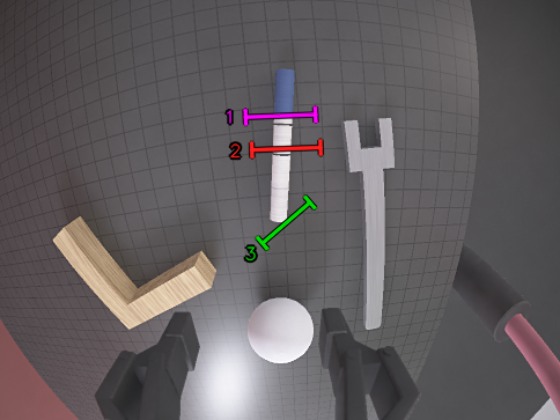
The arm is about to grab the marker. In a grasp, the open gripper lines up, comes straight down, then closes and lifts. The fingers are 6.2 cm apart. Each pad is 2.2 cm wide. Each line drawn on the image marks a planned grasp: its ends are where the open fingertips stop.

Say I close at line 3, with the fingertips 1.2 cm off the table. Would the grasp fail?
Yes
